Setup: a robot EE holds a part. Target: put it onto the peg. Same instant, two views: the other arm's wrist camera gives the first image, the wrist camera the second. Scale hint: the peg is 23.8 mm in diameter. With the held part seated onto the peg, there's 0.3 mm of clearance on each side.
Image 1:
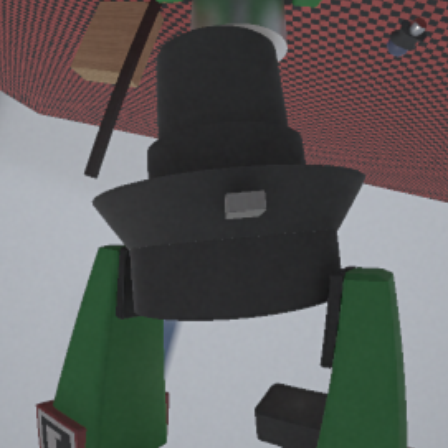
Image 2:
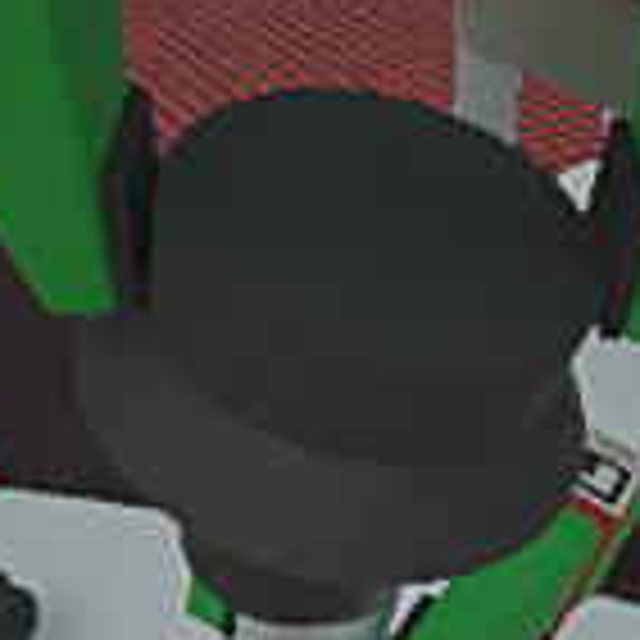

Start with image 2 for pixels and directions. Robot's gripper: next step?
Tilt the part's back end 7° left, pivoting on its leading end. Move the part 5.6 mm right and 0.6 mm toward the camera. Then guide it straight on.
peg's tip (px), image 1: (238, 50)
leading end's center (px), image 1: (216, 59)
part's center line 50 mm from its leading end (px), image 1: (236, 271)
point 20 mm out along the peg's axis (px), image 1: (238, 128)
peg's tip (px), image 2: (323, 550)
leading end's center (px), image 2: (285, 534)
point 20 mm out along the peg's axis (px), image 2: (339, 459)
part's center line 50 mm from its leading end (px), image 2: (375, 258)
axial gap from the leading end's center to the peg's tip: 1.8 mm
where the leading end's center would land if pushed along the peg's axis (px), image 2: (284, 541)
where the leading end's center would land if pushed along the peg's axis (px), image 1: (216, 53)
